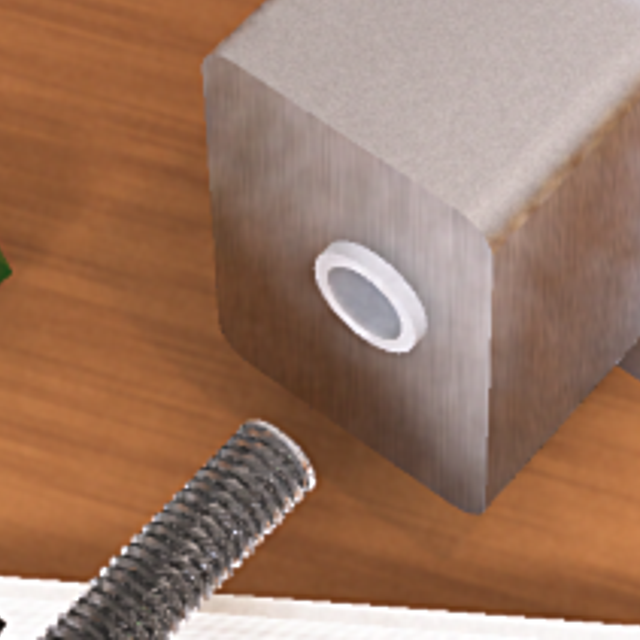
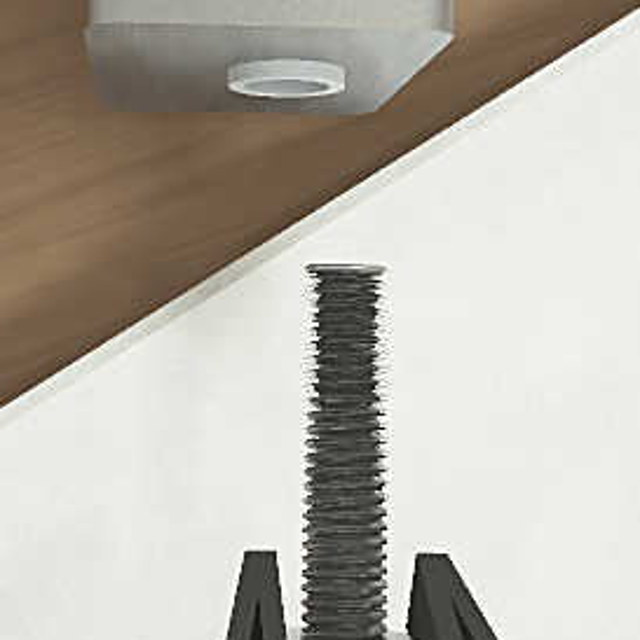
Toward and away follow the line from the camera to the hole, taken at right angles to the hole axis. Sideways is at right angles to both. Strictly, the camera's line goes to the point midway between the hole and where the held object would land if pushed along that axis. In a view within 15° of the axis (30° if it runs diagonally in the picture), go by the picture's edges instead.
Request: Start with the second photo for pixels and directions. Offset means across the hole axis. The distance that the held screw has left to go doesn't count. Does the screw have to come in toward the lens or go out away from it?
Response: out

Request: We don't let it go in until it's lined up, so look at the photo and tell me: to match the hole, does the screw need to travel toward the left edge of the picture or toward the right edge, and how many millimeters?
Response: Toward the left edge, 7.2 mm

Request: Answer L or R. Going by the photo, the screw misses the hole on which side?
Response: R
